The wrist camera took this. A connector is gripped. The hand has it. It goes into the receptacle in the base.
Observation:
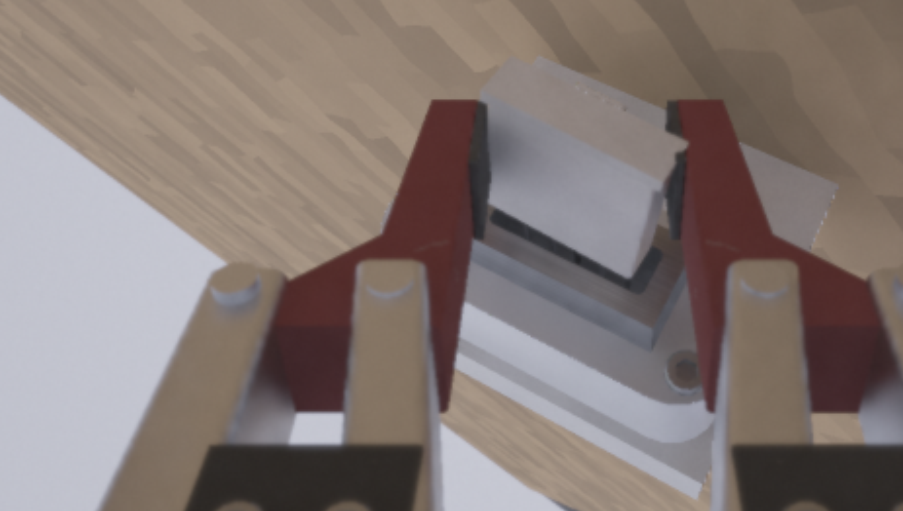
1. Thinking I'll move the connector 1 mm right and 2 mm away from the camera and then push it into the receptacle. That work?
Not yet. That move goes the wrong way. Tilt the connector's back end 9 degrees left and 8 degrees towards the camera, pivoting on its leading end. Move the connector 1 mm right and 2 mm towards the camera. Then push it straight in.
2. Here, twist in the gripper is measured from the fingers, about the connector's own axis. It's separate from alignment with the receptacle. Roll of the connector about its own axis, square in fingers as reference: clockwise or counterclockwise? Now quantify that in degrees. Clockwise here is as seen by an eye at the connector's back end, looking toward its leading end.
30 degrees clockwise
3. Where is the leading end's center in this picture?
[566, 223]
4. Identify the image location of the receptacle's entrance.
[575, 236]
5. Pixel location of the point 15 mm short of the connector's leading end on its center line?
[576, 159]
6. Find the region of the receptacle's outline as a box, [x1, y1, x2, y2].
[487, 179, 665, 297]
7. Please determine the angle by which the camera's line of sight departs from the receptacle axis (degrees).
24
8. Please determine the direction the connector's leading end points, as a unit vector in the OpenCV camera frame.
[-0.10, 0.63, 0.77]
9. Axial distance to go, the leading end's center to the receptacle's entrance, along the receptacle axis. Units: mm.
1 mm
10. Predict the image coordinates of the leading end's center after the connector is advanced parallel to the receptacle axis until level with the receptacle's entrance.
[566, 227]
